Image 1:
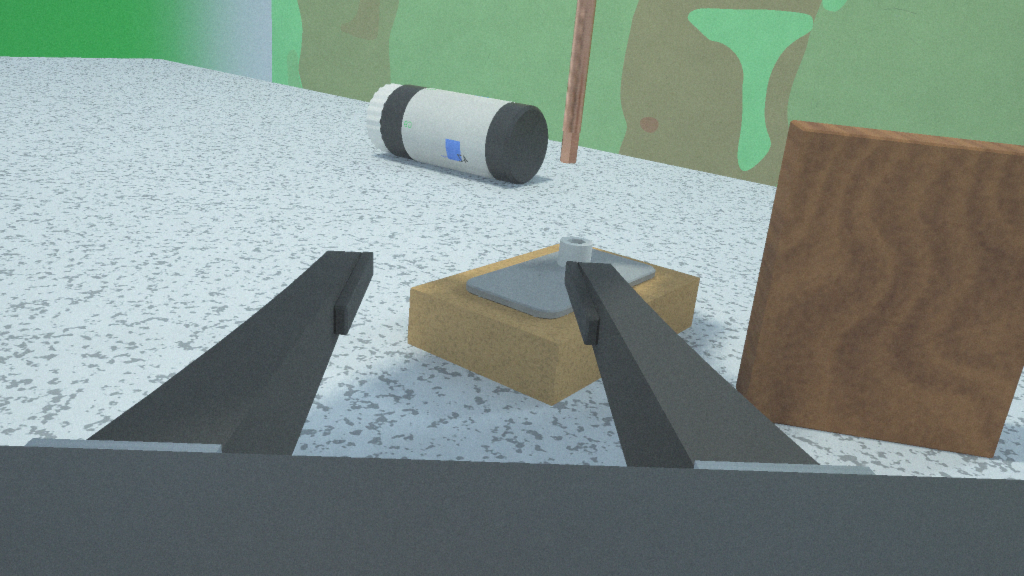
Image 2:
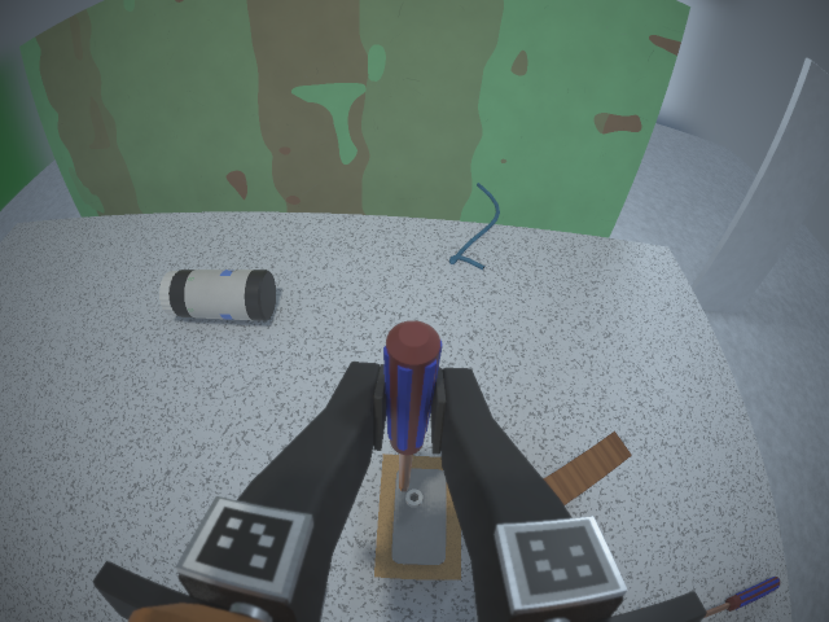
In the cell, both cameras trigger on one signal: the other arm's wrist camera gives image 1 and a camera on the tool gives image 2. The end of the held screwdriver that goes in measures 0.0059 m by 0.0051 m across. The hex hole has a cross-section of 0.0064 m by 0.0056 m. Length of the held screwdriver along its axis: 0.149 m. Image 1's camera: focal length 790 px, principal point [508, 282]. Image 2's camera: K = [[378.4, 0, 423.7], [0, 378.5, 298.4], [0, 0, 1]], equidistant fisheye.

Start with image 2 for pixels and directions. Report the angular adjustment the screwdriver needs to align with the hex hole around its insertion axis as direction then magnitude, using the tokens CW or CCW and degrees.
CCW 22.5

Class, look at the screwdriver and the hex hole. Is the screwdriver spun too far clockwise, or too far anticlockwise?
clockwise

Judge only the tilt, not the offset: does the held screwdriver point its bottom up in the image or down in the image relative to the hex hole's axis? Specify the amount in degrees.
0.0°

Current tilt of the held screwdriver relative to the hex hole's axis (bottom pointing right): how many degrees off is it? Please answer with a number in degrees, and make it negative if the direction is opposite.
0.0

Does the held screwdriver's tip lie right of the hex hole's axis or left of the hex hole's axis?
left

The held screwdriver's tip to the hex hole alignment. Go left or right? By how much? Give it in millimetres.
right, 7 mm

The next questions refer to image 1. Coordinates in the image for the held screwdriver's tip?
[567, 162]

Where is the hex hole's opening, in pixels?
[576, 241]

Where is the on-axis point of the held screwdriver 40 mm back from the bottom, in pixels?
[582, 34]

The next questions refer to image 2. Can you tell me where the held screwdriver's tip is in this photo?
[403, 487]

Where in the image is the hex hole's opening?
[414, 497]

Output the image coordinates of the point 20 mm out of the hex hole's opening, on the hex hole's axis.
[415, 490]

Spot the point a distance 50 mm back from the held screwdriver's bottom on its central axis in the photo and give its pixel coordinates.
[405, 462]

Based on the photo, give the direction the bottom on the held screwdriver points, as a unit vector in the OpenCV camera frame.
[-0.06, 0.67, 0.74]

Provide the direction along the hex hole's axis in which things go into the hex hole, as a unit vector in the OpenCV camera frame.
[-0.06, 0.67, 0.74]

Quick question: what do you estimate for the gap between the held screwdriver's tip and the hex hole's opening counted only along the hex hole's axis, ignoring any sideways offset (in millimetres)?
25 mm

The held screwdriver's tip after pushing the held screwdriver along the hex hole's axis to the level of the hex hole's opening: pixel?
[403, 496]

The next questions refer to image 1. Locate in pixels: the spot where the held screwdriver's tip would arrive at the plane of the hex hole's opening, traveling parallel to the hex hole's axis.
[559, 236]

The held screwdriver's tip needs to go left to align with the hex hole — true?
no

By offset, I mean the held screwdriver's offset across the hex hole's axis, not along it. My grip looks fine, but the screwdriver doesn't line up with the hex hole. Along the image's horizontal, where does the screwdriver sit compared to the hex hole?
To the left of it.
